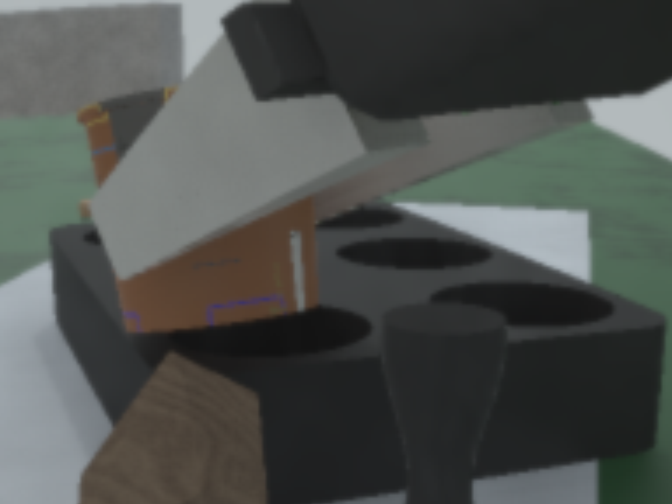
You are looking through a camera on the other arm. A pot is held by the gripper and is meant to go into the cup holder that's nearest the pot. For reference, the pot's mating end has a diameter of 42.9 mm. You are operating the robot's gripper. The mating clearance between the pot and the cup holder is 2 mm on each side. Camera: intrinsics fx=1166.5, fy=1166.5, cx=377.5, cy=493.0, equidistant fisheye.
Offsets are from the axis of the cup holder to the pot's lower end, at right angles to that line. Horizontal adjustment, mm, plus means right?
10.7 mm
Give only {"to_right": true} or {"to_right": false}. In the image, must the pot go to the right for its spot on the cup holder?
{"to_right": true}
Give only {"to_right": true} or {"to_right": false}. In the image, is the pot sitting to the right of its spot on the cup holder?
{"to_right": false}
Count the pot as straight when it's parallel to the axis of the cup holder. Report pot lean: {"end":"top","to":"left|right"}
{"end":"top","to":"left"}
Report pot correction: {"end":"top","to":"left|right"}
{"end":"top","to":"right"}
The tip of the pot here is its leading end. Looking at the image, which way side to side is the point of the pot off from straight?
Right
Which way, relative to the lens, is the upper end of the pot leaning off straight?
Away from the lens
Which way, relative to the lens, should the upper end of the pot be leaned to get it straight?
Toward the lens
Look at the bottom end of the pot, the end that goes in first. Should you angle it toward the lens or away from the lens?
away
